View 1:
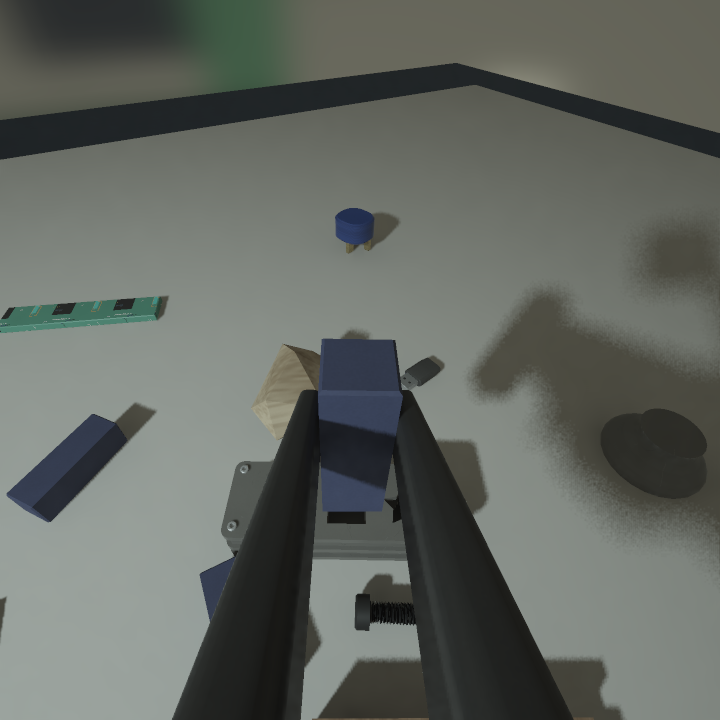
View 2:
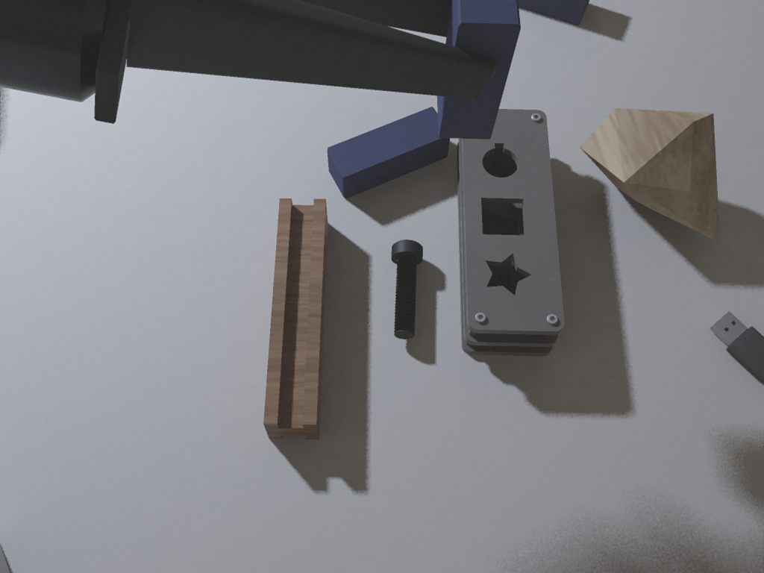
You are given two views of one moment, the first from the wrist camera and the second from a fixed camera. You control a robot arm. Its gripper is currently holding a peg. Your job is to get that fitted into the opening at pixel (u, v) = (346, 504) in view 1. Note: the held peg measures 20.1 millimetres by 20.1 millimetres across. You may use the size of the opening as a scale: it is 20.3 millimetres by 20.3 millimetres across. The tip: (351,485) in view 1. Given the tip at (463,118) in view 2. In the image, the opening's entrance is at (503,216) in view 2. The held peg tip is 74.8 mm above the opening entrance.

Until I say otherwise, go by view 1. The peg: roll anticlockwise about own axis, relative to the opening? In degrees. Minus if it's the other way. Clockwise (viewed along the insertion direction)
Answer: 1
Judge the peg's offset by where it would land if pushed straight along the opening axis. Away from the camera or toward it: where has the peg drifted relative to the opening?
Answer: Toward it
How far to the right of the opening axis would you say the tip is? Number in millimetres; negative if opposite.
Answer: 2.0
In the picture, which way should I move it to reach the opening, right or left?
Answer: left
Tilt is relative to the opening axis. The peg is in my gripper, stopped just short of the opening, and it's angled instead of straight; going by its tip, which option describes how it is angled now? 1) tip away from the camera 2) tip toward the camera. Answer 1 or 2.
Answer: 2
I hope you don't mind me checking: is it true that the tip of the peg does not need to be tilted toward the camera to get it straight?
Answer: Yes
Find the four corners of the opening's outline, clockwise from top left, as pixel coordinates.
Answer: (328,486), (365,487), (366,524), (326,523)
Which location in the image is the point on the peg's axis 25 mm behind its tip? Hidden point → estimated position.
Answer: (354,445)
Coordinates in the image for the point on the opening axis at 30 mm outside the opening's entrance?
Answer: (347,477)
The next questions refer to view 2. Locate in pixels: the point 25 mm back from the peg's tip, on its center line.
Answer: (472,76)
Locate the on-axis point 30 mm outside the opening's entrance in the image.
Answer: (513,180)
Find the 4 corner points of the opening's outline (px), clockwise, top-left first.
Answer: (481,197), (523,198), (525,235), (482,234)
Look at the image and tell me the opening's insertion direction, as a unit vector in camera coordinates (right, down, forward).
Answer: [-0.01, 0.45, 0.89]
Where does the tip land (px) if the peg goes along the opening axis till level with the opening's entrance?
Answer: (447,218)
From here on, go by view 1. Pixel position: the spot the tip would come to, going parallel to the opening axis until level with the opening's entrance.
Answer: (349,557)
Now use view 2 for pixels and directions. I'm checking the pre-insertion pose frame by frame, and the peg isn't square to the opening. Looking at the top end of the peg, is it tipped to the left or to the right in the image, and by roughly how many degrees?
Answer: To the right, about 2°
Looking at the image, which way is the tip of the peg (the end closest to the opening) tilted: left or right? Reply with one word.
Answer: left
